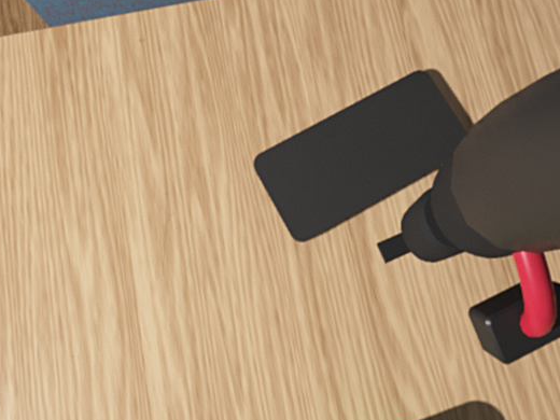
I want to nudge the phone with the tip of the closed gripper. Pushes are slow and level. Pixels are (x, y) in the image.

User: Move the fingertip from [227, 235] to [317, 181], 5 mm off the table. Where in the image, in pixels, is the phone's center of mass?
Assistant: [362, 153]

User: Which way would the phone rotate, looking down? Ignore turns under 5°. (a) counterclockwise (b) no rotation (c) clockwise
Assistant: b
